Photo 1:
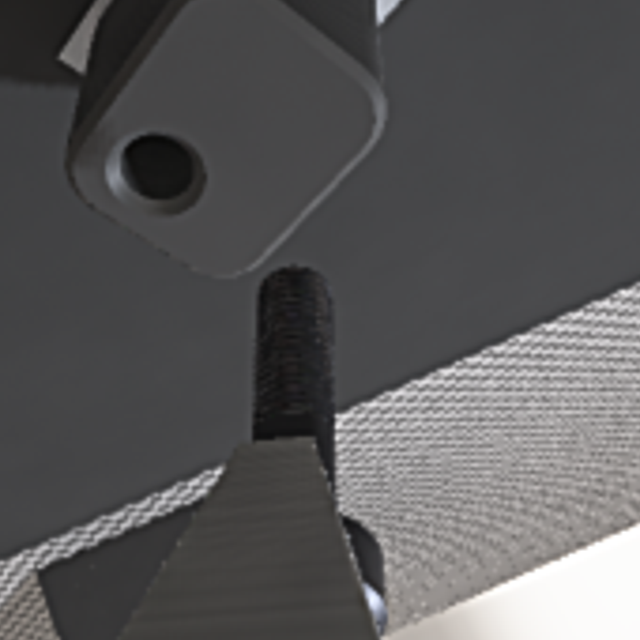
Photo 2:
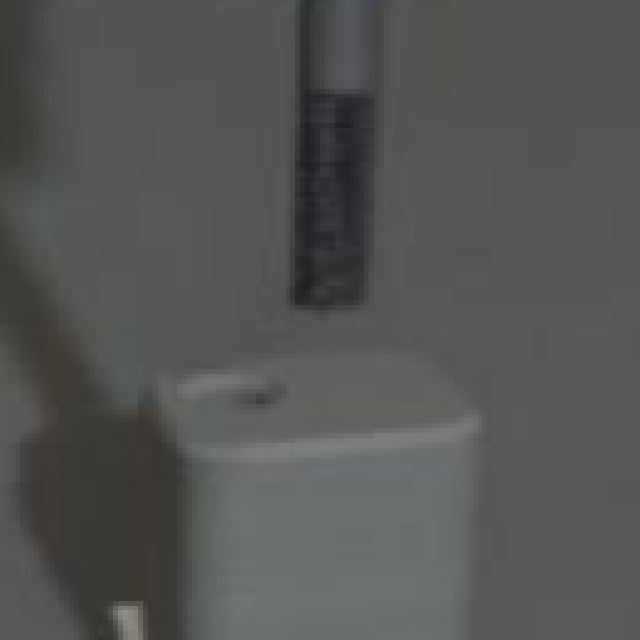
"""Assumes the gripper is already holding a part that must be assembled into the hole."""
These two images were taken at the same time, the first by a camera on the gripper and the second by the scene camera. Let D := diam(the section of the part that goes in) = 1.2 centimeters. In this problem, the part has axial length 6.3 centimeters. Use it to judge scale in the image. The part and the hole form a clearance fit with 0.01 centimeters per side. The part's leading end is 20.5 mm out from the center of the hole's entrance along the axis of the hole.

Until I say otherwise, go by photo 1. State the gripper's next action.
Shift the part 23 mm left and 6 mm toward the camera. Then guide it straight in.
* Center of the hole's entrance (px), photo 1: (156, 174)
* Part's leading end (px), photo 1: (294, 294)
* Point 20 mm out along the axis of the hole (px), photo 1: (145, 250)
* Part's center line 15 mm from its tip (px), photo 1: (294, 359)
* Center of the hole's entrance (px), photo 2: (232, 390)
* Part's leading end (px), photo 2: (329, 302)
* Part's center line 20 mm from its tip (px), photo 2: (335, 162)
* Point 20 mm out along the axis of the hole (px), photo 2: (236, 262)
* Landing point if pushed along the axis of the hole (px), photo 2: (323, 437)
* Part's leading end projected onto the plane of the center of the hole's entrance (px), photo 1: (294, 216)

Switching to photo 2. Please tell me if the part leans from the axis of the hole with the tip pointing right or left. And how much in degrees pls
0°
